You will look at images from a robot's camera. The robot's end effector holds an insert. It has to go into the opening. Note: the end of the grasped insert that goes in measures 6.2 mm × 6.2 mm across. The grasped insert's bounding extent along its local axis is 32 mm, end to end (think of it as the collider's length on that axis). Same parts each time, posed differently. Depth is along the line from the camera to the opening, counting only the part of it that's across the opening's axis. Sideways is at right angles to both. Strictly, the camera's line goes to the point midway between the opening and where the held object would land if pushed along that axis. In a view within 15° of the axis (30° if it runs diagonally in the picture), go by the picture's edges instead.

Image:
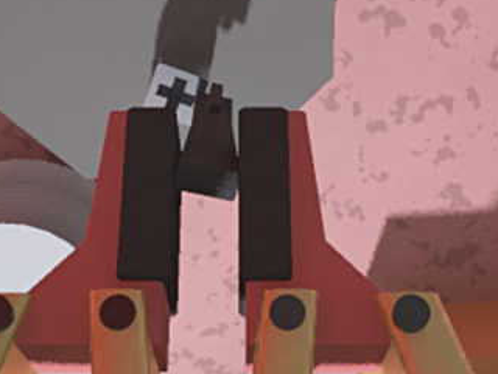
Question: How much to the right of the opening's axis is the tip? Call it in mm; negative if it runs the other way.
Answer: 6

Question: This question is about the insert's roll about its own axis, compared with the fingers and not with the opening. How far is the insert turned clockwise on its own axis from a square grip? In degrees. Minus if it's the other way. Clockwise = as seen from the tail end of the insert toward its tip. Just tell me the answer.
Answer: 13

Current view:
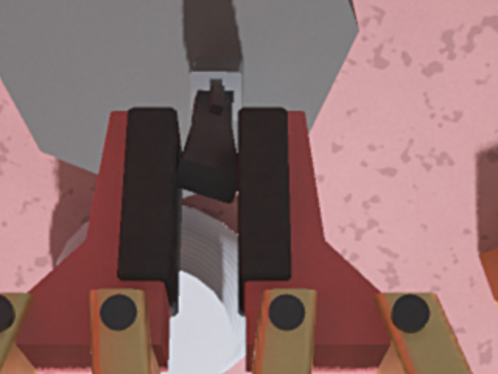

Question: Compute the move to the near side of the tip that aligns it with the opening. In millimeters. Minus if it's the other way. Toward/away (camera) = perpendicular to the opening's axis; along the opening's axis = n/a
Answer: -2

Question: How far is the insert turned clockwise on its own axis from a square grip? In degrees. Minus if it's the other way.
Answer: 20

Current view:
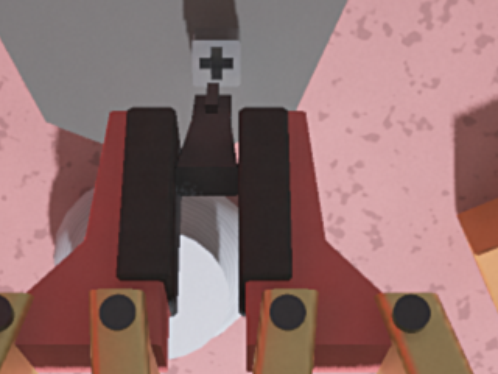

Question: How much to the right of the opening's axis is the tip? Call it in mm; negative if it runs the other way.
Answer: 0

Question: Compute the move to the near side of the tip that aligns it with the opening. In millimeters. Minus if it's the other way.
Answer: 0

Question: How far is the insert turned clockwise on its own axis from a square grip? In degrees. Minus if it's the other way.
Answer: 0

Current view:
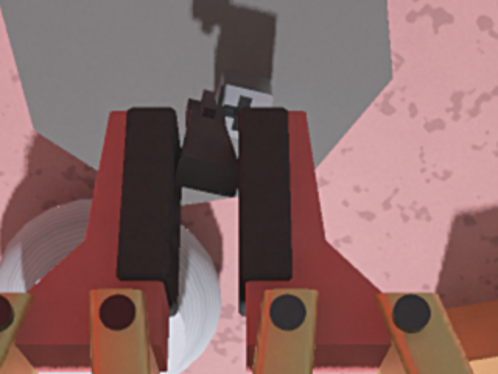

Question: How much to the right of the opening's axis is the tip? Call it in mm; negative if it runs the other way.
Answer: -6

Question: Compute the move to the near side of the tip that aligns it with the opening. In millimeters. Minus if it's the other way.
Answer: -1

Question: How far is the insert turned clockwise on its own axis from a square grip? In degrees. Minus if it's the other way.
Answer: 14

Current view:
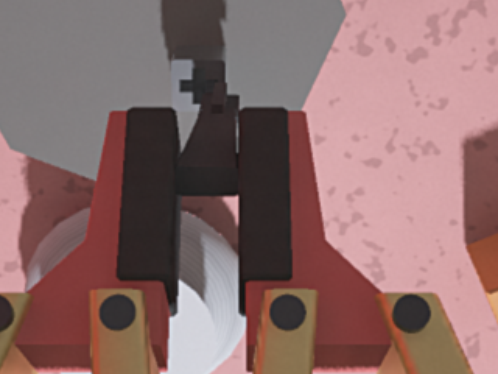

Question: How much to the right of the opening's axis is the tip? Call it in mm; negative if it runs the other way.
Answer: 4

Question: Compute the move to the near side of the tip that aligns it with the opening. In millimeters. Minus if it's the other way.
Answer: 2

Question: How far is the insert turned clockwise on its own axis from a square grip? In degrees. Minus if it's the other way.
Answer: 0

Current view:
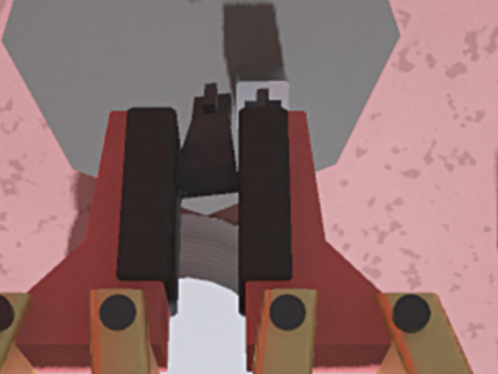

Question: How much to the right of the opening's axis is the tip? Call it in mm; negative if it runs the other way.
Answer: -8

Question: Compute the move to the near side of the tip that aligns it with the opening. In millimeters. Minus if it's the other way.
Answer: -4

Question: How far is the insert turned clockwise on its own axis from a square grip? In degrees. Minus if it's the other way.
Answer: -7

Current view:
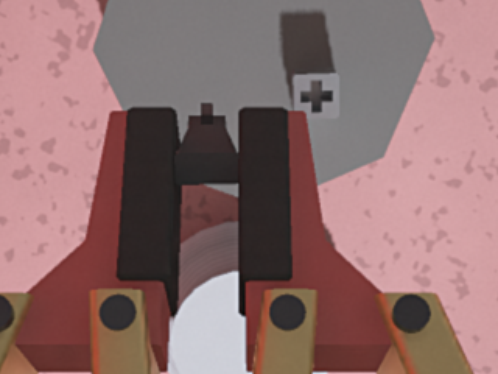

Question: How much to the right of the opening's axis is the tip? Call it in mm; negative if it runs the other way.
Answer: -21

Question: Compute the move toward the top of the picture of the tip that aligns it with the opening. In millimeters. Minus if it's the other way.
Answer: -1

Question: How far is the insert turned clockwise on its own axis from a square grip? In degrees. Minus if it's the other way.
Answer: 0

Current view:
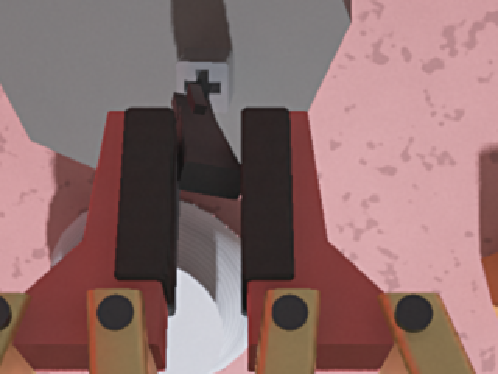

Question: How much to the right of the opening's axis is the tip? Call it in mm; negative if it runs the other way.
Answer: -1

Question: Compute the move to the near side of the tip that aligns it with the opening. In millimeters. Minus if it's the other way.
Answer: 1

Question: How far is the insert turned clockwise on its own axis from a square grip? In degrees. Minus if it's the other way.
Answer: 16
